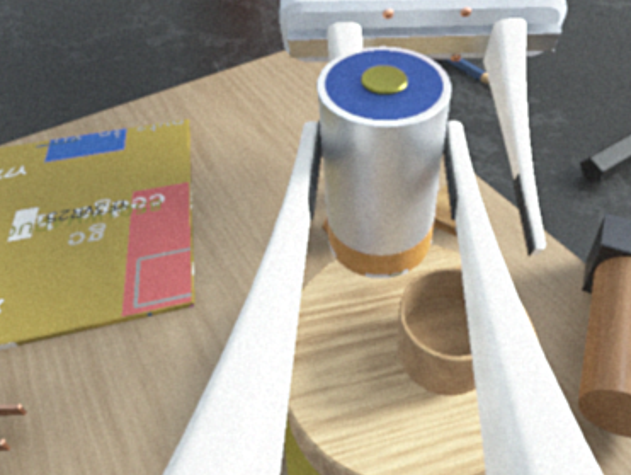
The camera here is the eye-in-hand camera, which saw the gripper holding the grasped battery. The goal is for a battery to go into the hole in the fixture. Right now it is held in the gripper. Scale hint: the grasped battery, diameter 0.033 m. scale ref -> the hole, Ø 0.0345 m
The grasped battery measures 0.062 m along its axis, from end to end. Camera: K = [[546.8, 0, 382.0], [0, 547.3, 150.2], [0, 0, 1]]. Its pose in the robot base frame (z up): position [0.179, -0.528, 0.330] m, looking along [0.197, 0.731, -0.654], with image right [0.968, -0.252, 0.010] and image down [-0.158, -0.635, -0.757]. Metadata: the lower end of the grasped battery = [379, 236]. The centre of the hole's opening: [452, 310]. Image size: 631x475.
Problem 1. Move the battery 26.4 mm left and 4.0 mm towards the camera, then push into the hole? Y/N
No. That move goes the wrong way. Tilt the battery's rear end 2 degrees away from the camera, pivoting on its tip. Move the battery 26.4 mm right and 4.0 mm towards the camera. Then push it straight in.
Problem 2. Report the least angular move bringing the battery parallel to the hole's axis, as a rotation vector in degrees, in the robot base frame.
[-2, 0, 0]
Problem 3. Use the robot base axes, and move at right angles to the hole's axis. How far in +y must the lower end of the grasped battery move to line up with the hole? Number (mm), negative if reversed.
-13.3
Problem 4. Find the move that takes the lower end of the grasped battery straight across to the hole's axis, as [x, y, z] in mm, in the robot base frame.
[23.1, -13.3, 0.0]
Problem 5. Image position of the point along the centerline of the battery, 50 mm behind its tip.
[383, 116]
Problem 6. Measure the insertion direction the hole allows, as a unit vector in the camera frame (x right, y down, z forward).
[-0.01, 0.76, 0.65]
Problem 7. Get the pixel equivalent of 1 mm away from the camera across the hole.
2.5
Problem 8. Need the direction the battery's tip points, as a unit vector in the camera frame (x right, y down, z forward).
[-0.02, 0.73, 0.68]
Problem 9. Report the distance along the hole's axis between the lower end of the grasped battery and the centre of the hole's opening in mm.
31.4 mm
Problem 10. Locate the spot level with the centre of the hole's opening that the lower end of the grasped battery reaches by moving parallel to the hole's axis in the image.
[379, 293]
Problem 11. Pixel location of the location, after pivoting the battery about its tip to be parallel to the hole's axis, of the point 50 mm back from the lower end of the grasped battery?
[381, 112]
